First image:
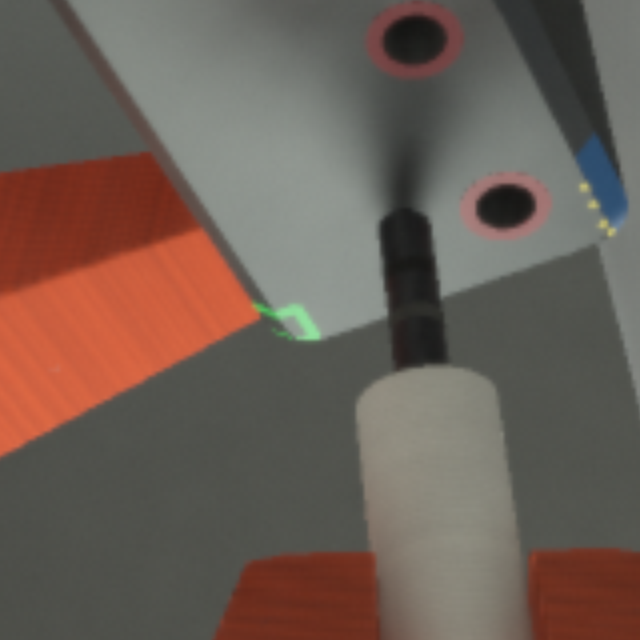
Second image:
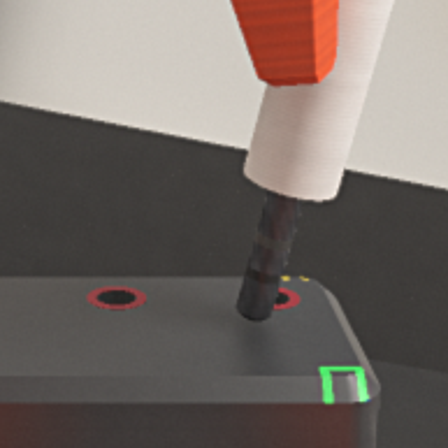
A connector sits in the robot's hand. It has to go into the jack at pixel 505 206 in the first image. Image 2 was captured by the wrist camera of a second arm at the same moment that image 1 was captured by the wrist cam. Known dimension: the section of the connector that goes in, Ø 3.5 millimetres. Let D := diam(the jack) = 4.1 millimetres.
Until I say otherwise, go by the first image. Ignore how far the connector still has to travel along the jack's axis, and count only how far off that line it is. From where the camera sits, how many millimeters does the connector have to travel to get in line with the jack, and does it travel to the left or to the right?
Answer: 6.8 mm, to the right
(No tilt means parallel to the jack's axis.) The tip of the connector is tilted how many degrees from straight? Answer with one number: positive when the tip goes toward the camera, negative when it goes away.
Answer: +12°
